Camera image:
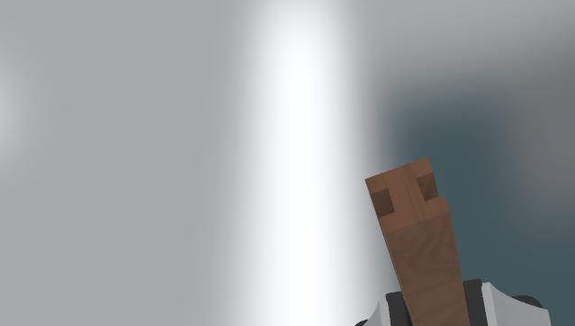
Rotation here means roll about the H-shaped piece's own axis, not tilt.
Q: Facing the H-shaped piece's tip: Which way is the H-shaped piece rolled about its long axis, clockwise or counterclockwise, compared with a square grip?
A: counterclockwise

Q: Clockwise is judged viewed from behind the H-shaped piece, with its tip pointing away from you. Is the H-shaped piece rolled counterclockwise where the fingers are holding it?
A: no

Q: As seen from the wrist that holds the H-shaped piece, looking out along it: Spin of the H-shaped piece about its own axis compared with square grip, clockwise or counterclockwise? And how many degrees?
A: 12° clockwise
